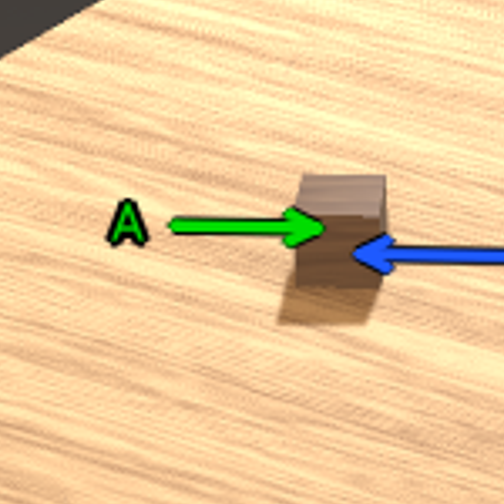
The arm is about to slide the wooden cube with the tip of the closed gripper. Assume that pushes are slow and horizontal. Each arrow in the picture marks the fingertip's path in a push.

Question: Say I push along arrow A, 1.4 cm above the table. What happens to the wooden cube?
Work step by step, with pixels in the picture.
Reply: The push goes from (174, 225) to (316, 228).
In the picture, it goes mostly right.
The center of mass is at (341, 230).
The push's line passes through the center of mass.
Pushing right, through the center of mass, slides it with almost no turn.
Answer: It slides along with almost no turn.
